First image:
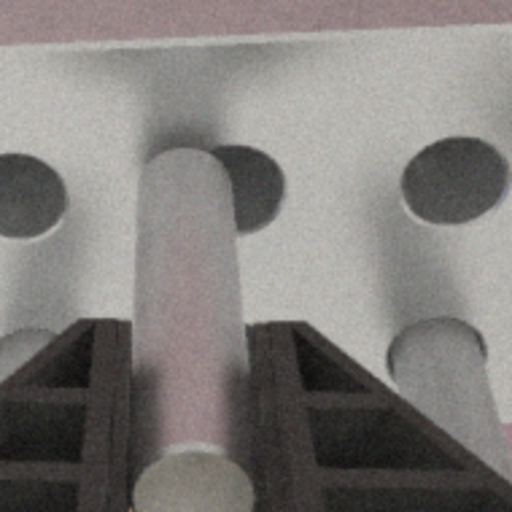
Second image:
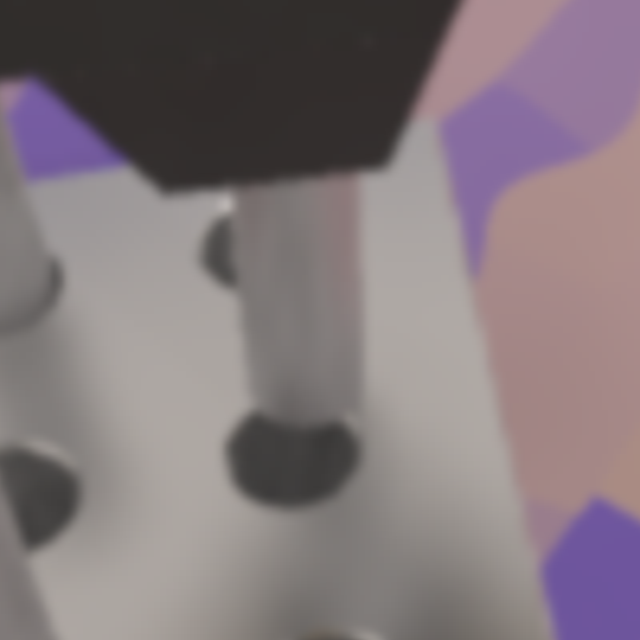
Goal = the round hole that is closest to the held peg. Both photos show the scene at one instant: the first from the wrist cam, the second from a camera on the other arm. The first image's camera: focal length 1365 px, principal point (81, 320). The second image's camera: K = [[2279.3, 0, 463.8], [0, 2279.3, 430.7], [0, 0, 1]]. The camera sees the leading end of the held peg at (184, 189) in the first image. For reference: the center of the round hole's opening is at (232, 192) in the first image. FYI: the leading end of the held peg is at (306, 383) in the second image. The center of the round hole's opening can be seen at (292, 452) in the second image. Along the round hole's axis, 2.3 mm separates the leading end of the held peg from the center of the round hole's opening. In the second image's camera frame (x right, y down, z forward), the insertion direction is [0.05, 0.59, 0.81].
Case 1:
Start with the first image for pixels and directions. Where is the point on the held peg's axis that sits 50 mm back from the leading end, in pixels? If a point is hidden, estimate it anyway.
(193, 498)
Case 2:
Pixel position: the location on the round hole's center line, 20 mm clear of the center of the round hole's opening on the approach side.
(240, 302)
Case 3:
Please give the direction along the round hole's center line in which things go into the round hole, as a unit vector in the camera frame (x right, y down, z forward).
[0.05, -0.60, 0.80]
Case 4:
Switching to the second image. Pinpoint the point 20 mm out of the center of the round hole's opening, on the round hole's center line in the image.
(263, 298)
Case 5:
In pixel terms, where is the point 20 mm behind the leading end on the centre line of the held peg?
(296, 223)
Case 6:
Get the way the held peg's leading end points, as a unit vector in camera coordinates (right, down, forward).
[-0.02, 0.60, 0.80]
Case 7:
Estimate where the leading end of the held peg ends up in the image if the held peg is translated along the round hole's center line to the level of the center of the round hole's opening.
(309, 399)
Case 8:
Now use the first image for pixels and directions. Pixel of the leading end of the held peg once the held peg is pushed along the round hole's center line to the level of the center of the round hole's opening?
(184, 177)
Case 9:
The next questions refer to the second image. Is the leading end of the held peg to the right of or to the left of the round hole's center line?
right
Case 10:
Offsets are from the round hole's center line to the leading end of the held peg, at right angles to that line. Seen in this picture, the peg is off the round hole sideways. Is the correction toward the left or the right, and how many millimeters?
Toward the left, 2 mm
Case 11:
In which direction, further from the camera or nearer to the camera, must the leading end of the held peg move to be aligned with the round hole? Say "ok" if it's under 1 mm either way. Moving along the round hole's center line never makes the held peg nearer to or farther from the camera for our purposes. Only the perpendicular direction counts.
nearer
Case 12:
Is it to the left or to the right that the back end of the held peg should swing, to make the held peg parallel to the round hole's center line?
left
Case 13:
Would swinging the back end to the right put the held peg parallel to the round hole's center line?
no
